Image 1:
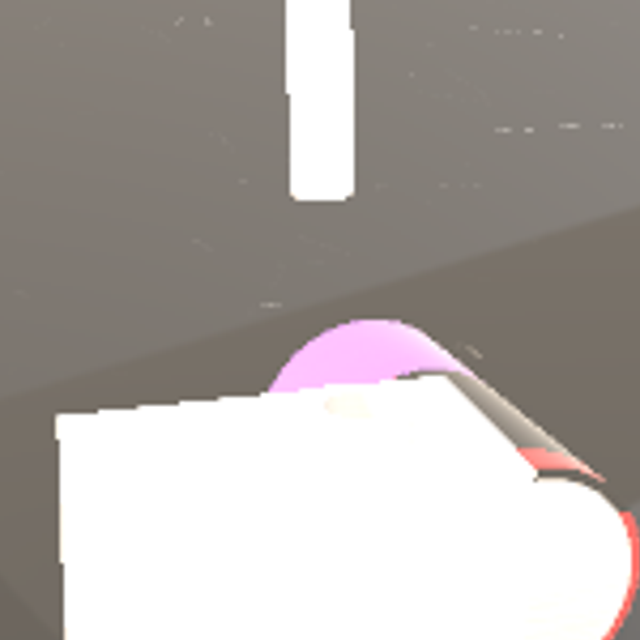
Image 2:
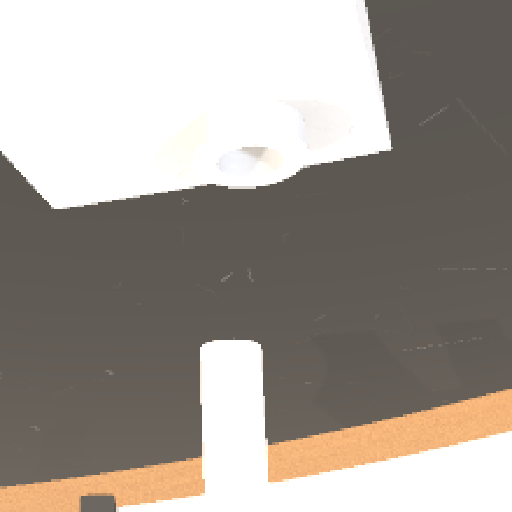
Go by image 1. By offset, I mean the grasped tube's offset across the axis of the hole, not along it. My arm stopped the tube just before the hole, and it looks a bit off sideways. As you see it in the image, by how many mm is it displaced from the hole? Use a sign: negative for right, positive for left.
+4.3 mm
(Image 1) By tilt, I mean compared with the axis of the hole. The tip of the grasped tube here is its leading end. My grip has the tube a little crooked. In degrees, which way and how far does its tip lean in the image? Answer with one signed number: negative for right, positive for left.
-3°
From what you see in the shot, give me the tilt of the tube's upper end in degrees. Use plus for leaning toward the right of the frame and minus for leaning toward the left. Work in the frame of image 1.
-3°
